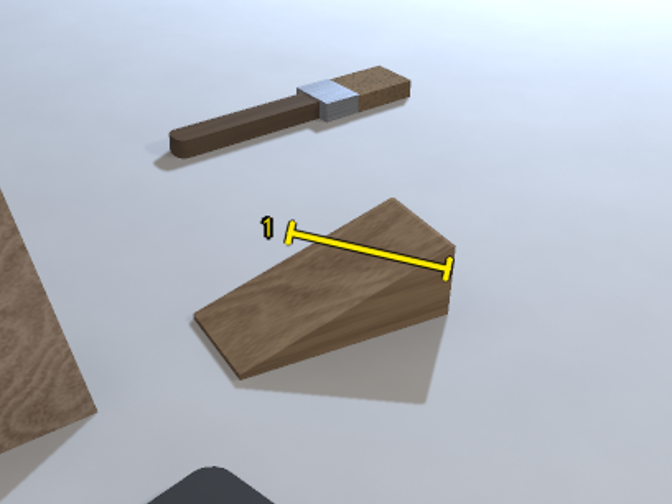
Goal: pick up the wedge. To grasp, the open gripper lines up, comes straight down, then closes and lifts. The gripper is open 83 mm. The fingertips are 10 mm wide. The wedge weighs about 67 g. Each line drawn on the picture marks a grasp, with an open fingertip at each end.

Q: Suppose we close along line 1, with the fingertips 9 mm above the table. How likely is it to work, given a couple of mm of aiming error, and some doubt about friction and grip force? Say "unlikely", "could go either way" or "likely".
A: unlikely
